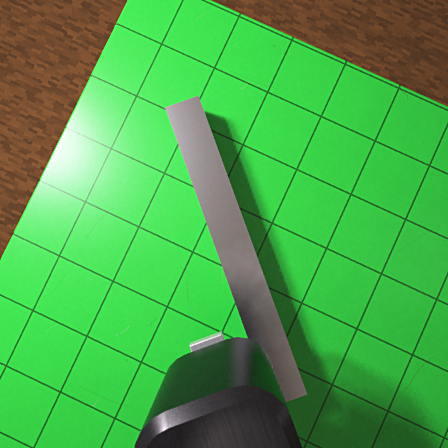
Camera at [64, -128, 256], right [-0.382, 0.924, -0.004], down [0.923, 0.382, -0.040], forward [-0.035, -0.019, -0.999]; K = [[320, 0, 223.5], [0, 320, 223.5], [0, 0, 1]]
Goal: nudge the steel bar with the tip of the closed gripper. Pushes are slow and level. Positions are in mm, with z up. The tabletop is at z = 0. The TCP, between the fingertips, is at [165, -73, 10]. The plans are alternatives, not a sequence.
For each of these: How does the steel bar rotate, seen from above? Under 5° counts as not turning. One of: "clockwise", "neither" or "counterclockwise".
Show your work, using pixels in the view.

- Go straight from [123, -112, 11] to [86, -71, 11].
Center of mass: [234, 247]
Path: [214, 317] to [282, 292]
Looking along the push, its line passes 45 mm right of the center of mass.
Pushing on the right turns it counterclockwise.
Answer: counterclockwise

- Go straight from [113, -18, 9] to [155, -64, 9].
Center of mass: [234, 247]
Path: [334, 352] to [256, 380]
Looking along the push, its line passes 101 mm left of the center of mass.
Pushing on the left turns it clockwise.
Answer: clockwise

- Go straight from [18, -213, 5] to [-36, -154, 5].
Center of mass: [234, 247]
Path: [148, 142] to [242, 109]
Looking along the push, its line passes 101 mm left of the center of mass.
Pushing on the left turns it clockwise.
Answer: clockwise

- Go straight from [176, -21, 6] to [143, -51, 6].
Center of mass: [234, 247]
Path: [298, 426] to [278, 370]
The line of the push goes through the center of mass.
That leaves almost no lever to turn it.
Answer: neither

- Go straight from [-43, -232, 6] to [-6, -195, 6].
Center of mass: [234, 247]
Path: [156, 64] to [181, 123]
The line of the push goes through the center of mass.
That leaves almost no lever to turn it.
Answer: neither
